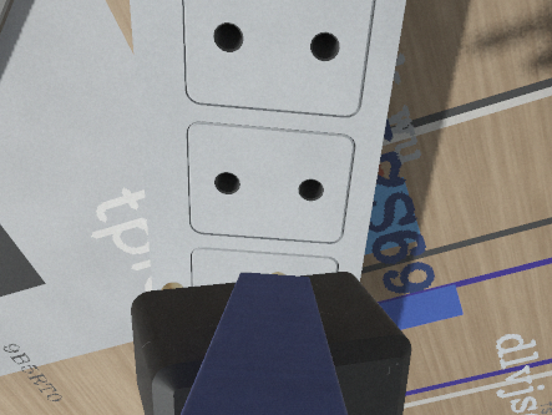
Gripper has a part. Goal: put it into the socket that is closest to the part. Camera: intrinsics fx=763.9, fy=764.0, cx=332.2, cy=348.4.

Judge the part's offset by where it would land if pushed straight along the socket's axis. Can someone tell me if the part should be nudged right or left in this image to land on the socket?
It should be nudged right.

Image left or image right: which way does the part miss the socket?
Image left

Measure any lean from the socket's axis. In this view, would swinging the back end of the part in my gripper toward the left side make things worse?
No

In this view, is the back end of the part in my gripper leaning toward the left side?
No

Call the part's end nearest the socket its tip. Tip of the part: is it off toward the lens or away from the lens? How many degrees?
Away from the lens, 15°

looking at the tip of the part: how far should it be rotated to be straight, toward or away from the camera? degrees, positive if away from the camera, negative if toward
-15°

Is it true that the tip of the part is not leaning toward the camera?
Yes

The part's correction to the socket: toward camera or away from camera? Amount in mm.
Away from camera, 5.7 mm.
